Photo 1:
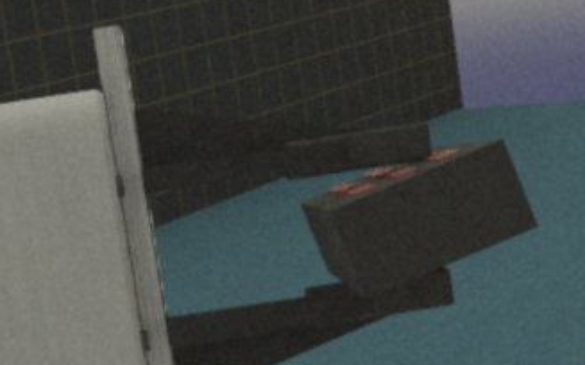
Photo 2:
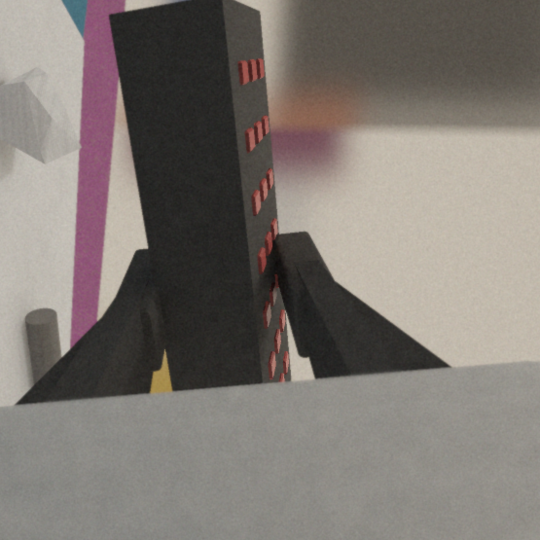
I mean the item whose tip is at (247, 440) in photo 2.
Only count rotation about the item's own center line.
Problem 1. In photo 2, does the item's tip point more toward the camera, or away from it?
Away
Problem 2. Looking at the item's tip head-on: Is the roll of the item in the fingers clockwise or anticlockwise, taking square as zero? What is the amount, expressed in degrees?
14° anticlockwise
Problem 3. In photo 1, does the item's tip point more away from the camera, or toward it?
Toward
